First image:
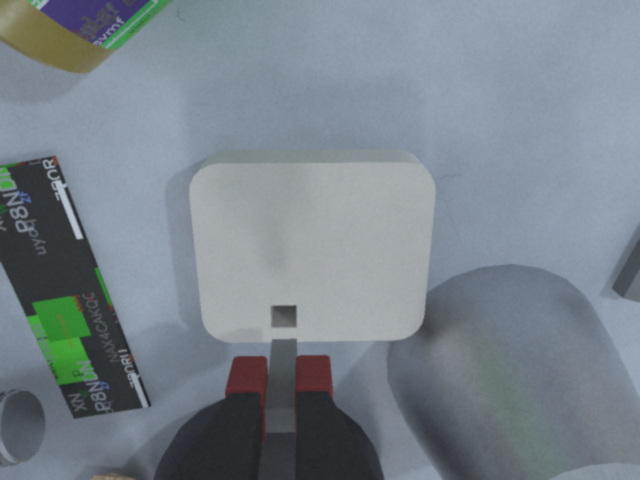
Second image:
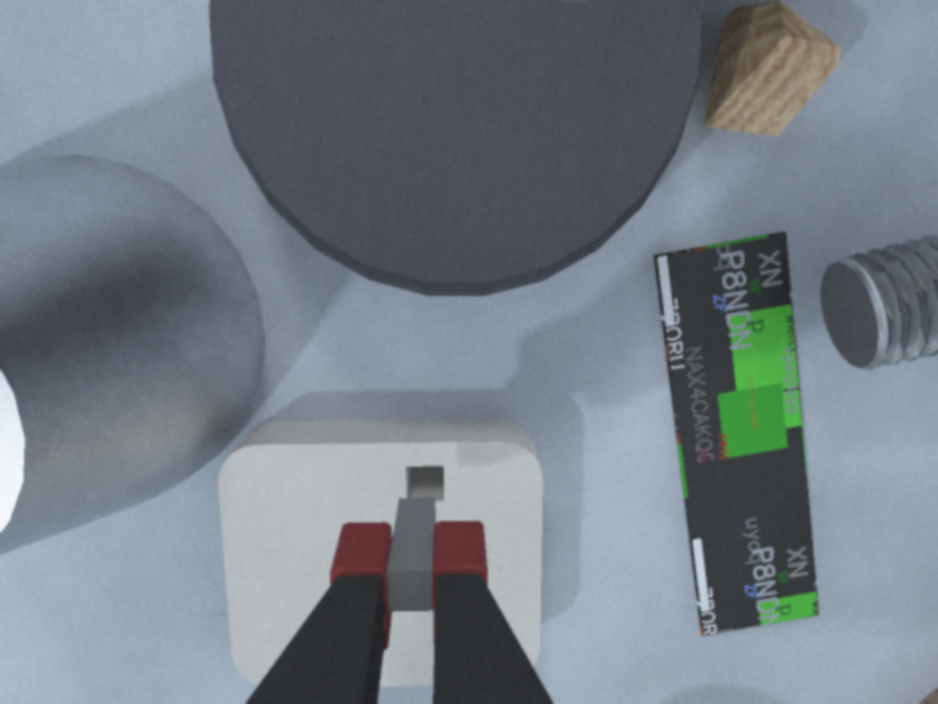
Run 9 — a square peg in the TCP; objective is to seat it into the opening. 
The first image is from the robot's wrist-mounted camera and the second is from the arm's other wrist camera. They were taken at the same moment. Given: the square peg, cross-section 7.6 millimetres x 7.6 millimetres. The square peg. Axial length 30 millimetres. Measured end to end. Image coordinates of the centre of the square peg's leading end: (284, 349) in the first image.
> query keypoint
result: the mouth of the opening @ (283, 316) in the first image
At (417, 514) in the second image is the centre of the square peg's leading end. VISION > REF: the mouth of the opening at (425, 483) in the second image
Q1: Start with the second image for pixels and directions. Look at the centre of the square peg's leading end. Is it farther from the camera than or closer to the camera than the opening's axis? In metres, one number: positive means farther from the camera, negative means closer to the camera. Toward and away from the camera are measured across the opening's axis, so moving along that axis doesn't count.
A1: -0.0004
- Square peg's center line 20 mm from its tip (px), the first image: (282, 392)
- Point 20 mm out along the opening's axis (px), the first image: (281, 351)
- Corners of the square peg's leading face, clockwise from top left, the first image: (271, 339), (297, 338), (297, 359), (272, 359)
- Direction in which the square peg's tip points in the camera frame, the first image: [-0.03, -0.39, 0.92]
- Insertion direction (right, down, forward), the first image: [-0.03, -0.39, 0.92]
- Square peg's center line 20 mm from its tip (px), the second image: (413, 561)
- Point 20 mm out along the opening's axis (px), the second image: (422, 521)
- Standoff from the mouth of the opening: 0.0180 m
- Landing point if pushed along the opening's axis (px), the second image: (420, 481)
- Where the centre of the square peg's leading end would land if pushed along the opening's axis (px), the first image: (286, 318)
